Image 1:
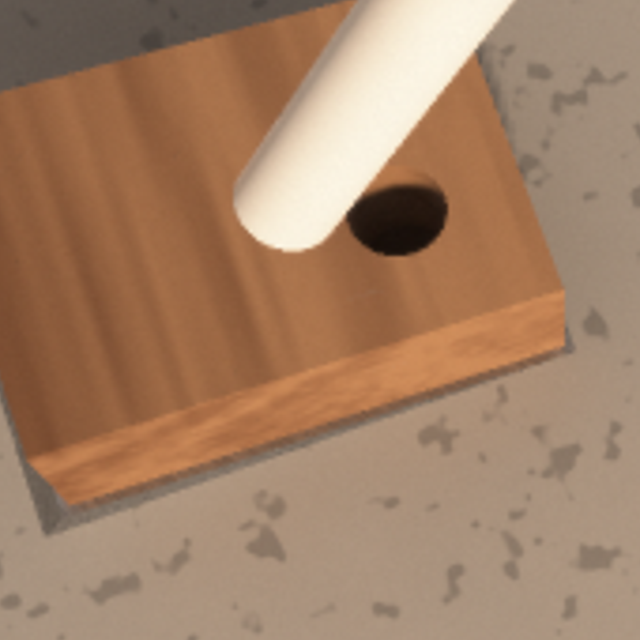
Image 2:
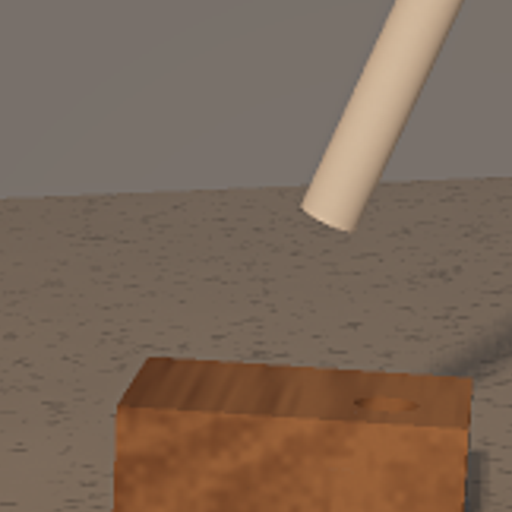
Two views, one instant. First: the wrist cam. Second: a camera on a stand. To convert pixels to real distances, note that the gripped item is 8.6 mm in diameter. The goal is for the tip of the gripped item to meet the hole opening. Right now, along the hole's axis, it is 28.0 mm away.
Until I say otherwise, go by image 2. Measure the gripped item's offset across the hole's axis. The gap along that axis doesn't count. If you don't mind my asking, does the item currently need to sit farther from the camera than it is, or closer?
farther
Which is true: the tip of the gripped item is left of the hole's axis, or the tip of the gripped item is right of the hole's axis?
left
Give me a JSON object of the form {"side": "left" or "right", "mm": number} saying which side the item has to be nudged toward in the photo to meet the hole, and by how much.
{"side": "right", "mm": 9.8}
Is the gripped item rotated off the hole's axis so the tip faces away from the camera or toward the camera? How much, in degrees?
away, 4°
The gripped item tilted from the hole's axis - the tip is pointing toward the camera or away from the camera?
away
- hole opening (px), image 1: [396, 210]
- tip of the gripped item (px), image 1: [286, 202]
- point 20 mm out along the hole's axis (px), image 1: [380, 134]
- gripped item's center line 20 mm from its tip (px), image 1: [359, 102]
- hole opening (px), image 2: [386, 404]
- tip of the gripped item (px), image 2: [328, 217]
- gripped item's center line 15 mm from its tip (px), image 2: [372, 122]
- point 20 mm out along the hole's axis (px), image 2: [394, 269]
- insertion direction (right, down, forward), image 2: [-0.06, 0.96, 0.26]
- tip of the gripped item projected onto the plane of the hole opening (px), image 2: [318, 410]
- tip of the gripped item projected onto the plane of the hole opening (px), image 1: [320, 303]
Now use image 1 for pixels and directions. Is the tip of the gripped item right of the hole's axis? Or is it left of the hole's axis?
left
